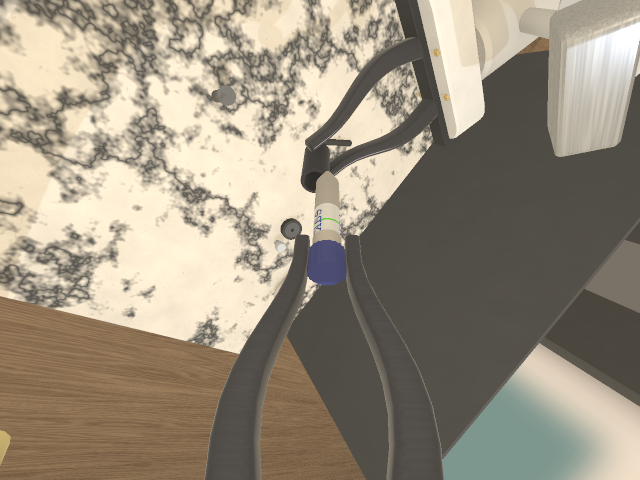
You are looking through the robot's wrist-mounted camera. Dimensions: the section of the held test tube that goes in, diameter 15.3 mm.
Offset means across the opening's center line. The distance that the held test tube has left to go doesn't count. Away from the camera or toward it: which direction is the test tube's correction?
Away from the camera.

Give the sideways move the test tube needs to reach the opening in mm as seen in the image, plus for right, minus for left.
-8.8 mm
